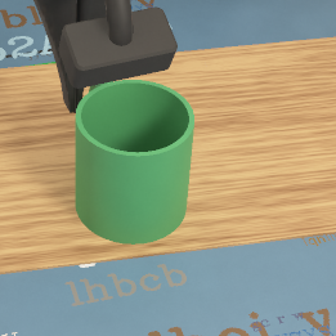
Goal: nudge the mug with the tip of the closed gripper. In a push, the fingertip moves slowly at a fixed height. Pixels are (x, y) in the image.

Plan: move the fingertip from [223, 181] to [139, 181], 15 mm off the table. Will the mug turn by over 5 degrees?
No
